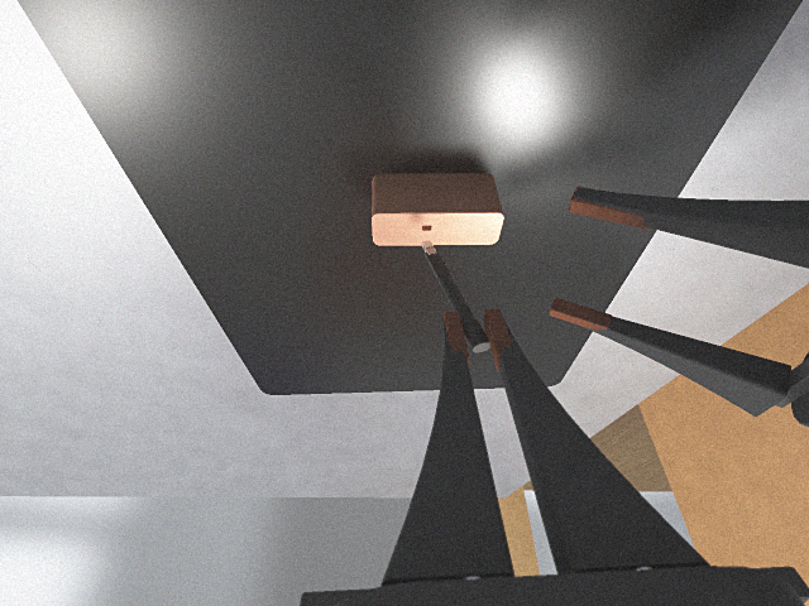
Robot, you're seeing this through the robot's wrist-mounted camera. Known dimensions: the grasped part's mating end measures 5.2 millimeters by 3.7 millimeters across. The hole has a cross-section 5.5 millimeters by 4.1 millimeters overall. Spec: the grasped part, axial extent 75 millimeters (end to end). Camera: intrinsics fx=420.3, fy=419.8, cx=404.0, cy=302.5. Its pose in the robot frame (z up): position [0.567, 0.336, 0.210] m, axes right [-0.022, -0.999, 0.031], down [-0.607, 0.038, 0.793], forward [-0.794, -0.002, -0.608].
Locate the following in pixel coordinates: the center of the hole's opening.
[427, 228]
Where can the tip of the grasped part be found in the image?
[426, 243]
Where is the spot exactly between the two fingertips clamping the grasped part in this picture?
[471, 318]
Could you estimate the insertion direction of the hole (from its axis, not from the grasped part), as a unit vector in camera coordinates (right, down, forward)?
[-0.03, -0.79, 0.61]
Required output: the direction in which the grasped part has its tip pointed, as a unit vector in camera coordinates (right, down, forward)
[-0.28, -0.68, 0.68]
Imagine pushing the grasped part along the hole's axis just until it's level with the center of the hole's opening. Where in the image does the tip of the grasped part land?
[424, 228]
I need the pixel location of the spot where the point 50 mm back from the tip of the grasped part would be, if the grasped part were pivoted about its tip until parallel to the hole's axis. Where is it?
[432, 319]
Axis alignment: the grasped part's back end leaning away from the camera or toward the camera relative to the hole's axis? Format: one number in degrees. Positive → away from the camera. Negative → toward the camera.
-6
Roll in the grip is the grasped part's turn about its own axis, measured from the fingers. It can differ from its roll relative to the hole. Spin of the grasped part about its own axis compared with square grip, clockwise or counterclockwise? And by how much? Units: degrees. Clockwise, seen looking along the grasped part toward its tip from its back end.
Can't tell exactly from this view: somewhere between 41° clockwise and 2° counterclockwise. A closer look or another angle would help.
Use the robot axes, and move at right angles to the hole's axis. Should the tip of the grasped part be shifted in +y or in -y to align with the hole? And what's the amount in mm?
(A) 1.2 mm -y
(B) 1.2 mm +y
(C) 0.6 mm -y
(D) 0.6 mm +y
A
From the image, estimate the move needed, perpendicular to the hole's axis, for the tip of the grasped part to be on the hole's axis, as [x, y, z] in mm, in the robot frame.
[0.1, -1.2, 0.0]
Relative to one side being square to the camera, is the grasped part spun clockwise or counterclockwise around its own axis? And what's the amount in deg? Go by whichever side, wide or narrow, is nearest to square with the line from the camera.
Can't tell exactly from this view: somewhere between 44° clockwise and 1° clockwise. I'd look again from closer, or from another side.
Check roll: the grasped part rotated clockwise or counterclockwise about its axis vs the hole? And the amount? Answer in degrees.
Can't tell exactly from this view: somewhere between 10° clockwise and 33° counterclockwise. A closer look or another angle would help.
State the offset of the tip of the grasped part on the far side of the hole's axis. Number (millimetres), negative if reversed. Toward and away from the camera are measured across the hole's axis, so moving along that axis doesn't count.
0.0
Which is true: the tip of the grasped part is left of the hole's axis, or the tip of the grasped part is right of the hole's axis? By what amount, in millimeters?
left, 1.2 mm
